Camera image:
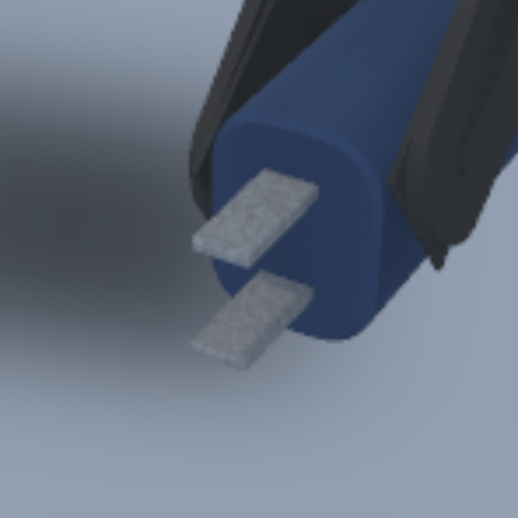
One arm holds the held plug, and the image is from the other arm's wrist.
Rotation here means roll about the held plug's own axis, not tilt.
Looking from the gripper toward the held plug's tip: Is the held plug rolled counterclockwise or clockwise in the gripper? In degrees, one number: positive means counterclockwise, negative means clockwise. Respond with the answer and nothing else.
15

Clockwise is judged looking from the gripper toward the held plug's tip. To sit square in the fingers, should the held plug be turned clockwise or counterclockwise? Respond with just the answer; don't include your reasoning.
clockwise
